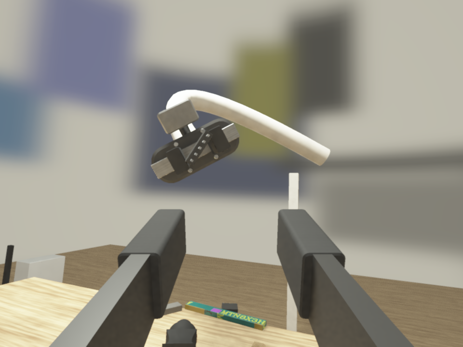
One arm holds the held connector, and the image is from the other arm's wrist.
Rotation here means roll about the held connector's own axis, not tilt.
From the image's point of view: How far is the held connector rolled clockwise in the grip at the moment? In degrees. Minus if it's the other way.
-29

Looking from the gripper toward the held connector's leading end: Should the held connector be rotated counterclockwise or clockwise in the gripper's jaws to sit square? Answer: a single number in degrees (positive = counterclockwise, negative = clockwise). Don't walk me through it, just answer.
+29

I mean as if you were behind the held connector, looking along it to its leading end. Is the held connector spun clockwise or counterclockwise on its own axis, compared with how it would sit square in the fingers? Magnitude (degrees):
Clockwise, 29°
